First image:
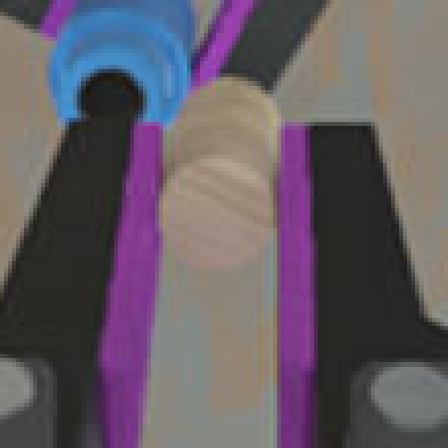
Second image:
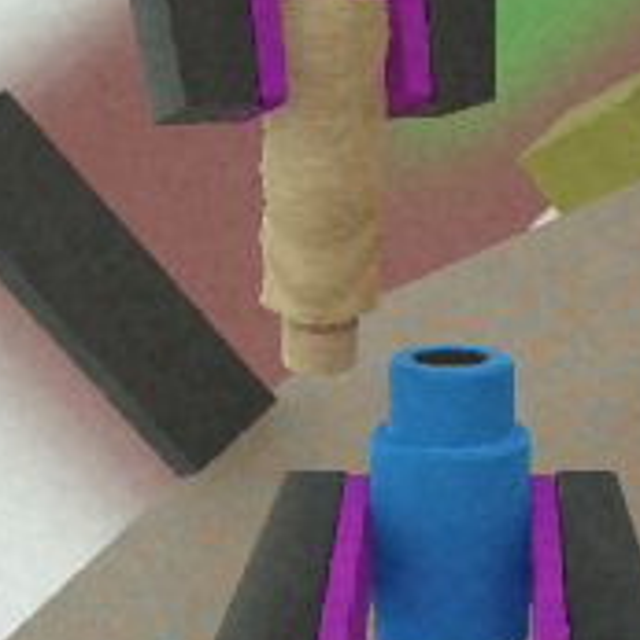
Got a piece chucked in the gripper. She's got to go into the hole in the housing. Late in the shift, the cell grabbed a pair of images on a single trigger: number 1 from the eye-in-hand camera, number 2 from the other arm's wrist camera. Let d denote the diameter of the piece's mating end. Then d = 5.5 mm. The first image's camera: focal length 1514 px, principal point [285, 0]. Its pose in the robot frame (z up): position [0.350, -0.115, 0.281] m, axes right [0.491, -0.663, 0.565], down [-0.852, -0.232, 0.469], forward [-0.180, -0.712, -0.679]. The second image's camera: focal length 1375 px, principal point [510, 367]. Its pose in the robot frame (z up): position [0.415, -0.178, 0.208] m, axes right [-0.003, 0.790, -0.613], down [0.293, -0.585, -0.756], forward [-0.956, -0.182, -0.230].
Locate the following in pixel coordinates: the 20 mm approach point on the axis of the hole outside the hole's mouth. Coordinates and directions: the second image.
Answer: [449, 100]

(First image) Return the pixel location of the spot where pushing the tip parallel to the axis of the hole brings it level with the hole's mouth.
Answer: [230, 113]

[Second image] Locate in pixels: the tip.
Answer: [320, 364]

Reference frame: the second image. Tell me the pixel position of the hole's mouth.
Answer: [450, 357]

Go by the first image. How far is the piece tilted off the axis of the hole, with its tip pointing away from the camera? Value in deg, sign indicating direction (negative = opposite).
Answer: 5

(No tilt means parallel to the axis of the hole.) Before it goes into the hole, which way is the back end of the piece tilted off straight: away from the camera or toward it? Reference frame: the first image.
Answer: The back end is tilted 5° toward the camera.

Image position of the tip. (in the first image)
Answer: [230, 114]

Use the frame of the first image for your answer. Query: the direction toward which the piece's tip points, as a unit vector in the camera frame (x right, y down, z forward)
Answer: [0.00, -0.18, 0.98]

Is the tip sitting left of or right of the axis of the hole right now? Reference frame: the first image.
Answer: right

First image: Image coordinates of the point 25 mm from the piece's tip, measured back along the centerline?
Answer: [218, 203]

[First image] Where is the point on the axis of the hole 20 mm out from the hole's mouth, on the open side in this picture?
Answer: [83, 189]

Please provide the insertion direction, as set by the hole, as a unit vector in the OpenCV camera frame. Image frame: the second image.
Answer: [-0.01, 0.97, 0.25]

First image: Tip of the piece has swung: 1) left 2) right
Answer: 2

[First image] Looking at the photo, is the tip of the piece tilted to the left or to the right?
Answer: To the right.

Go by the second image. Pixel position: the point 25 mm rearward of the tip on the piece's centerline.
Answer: [326, 28]

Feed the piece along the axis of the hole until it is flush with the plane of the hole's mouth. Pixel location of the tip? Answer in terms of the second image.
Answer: [320, 368]

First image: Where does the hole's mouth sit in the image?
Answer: [111, 100]

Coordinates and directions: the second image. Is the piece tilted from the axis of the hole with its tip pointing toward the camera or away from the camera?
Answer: away
